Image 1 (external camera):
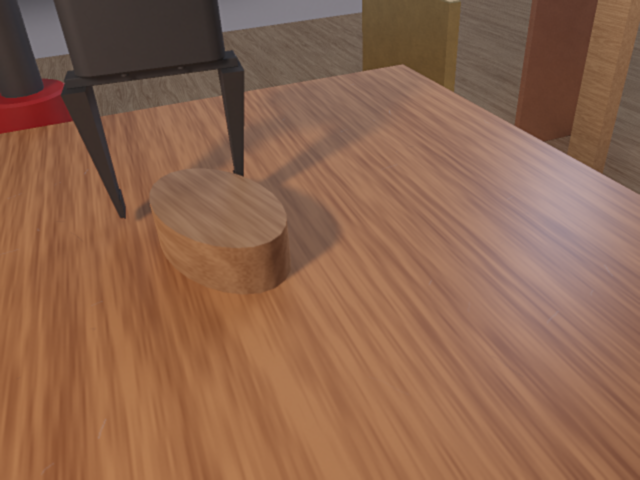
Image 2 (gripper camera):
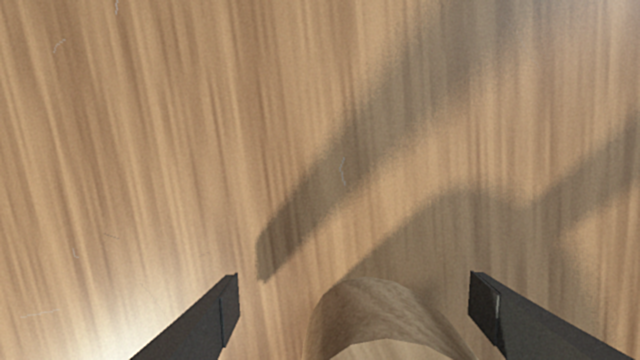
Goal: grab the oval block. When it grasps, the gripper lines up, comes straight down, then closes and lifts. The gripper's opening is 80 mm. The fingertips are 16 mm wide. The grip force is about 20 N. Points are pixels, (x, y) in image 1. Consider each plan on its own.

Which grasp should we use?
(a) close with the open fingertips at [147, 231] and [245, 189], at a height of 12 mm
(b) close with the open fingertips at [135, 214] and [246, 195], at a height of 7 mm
(a)
